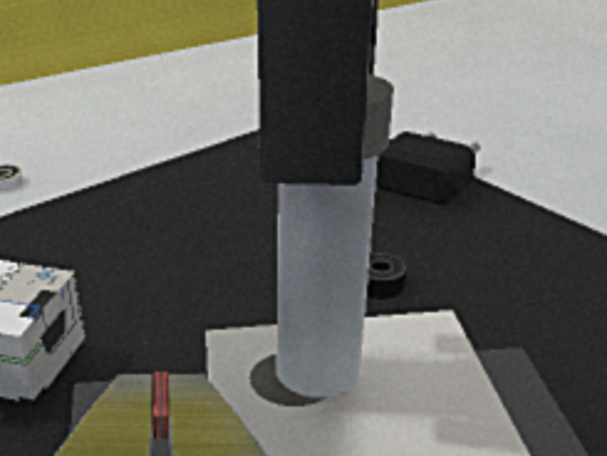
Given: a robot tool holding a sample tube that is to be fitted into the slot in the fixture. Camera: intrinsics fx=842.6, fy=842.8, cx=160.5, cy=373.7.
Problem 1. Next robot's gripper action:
Swing the sample tube's rear end 3.5 degrees towards the camera, pivoting on its bottom. Move the sample tube 4.8 mm left and 1.1 mm away from the camera. Then push it straight in.
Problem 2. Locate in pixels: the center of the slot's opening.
(292, 378)
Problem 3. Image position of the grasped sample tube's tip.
(317, 375)
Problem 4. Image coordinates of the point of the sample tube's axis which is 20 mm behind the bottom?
(321, 286)
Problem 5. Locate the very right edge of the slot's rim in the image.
(336, 380)
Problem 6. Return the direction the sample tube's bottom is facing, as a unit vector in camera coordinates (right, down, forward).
[0.07, 0.81, 0.58]
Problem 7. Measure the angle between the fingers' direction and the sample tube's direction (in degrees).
3.4
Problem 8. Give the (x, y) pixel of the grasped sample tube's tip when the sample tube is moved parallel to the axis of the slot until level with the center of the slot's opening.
(317, 382)
